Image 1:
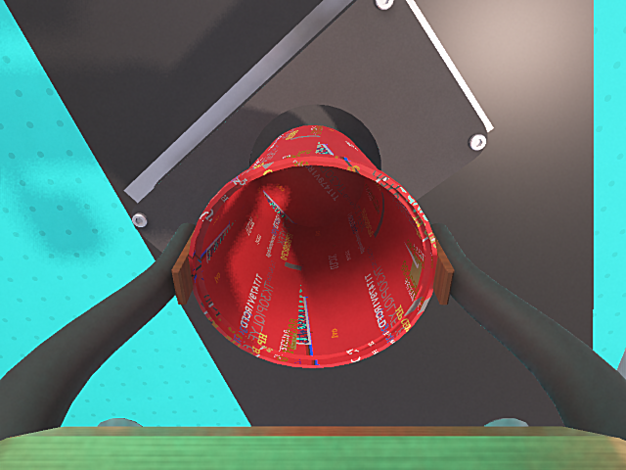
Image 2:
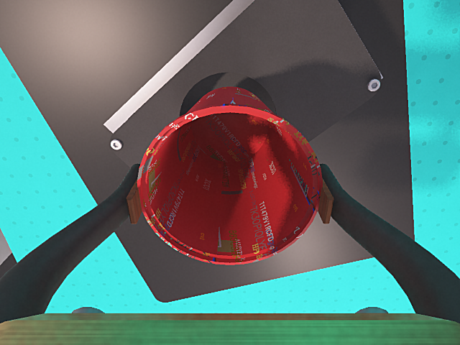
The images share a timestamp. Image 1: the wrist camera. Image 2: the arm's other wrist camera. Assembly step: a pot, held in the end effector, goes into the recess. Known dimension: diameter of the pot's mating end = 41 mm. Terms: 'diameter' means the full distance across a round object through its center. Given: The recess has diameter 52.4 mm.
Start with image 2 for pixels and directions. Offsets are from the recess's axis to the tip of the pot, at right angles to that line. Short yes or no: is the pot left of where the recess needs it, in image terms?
No
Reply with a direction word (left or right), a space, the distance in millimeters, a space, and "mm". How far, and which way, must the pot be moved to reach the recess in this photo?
left 1.1 mm
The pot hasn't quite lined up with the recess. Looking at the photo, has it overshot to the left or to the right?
It has overshot to the right.
